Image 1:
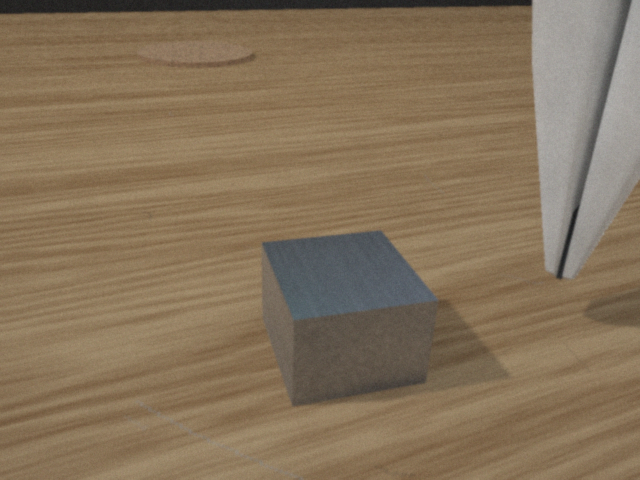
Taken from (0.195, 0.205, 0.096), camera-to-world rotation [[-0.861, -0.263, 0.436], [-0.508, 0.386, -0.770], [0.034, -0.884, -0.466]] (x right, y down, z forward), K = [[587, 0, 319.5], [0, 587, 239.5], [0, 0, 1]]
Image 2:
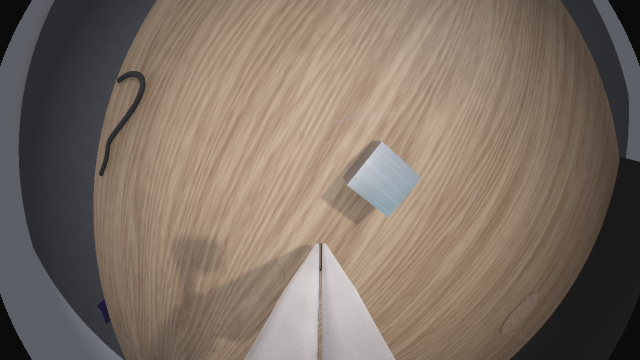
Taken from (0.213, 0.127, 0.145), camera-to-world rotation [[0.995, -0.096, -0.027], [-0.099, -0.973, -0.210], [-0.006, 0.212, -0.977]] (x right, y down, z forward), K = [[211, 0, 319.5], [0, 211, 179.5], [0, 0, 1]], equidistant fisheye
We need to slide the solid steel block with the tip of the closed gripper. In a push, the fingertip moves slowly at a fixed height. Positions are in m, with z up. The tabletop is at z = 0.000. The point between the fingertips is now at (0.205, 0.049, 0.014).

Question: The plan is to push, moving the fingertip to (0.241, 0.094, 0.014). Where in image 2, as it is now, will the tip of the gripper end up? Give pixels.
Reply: (368, 183)

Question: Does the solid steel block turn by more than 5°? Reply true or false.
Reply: true
